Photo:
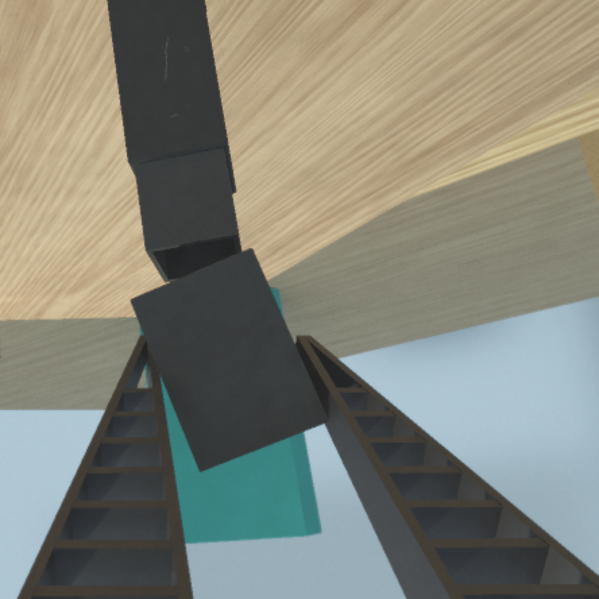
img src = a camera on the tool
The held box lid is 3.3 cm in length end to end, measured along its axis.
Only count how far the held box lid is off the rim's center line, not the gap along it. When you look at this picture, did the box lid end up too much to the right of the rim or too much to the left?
left

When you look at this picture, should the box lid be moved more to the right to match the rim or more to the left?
right

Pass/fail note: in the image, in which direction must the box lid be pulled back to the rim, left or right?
Right

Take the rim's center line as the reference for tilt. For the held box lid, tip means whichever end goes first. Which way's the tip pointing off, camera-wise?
Toward the camera.

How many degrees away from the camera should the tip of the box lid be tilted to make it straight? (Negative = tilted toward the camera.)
7°

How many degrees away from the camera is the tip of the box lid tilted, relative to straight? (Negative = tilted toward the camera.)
-7°

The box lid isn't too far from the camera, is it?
No, it isn't.

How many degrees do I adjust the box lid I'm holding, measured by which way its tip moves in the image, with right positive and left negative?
14°

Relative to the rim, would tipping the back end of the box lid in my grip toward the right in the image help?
No

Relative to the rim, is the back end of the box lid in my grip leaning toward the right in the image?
Yes
